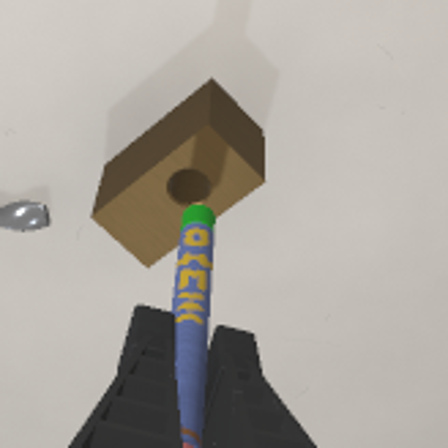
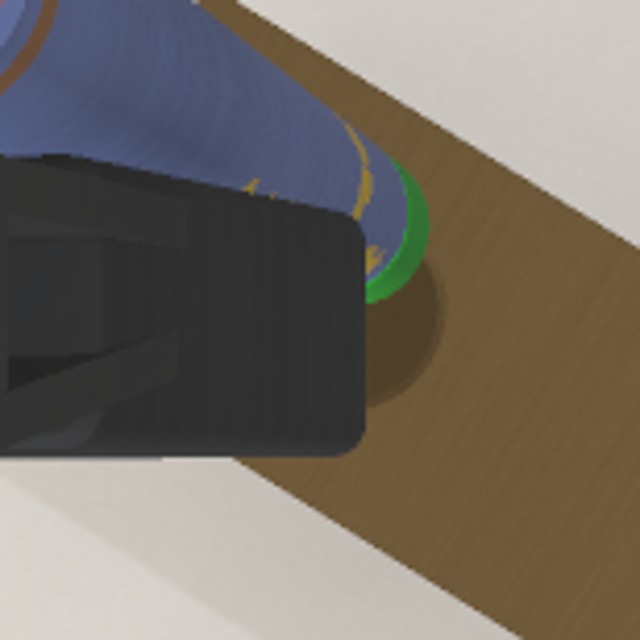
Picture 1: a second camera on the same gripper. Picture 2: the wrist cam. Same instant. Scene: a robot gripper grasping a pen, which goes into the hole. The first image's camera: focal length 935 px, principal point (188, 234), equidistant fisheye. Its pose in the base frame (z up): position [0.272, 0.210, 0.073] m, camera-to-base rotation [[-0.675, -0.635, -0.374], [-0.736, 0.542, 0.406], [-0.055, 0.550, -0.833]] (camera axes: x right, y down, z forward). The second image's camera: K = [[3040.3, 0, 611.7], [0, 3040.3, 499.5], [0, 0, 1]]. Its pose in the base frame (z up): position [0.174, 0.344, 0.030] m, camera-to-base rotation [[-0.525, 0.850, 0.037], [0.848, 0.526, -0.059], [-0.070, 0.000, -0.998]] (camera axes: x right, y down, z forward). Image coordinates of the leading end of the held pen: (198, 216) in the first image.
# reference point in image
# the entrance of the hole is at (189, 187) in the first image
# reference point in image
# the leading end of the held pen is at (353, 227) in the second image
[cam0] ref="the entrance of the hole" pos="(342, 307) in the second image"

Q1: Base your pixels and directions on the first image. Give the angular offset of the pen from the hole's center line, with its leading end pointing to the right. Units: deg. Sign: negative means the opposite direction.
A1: 0
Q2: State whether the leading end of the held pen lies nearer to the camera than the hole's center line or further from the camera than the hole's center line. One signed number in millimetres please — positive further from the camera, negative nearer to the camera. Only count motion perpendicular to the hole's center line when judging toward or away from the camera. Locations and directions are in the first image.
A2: 3.0
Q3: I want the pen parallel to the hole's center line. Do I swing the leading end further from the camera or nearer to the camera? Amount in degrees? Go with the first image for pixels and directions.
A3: 0 degrees
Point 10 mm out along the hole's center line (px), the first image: (187, 206)
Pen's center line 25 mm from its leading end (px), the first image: (194, 268)
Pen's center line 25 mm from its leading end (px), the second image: (277, 184)
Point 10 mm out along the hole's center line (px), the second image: (316, 296)
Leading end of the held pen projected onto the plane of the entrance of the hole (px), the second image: (378, 242)
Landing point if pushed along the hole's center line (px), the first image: (200, 197)
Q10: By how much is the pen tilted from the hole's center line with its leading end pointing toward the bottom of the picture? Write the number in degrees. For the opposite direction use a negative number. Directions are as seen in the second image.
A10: 0
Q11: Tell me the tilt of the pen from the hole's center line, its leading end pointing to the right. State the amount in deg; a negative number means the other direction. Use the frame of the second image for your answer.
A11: 0
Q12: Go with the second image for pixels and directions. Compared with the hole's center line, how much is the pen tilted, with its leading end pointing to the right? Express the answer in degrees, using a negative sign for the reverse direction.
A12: 0
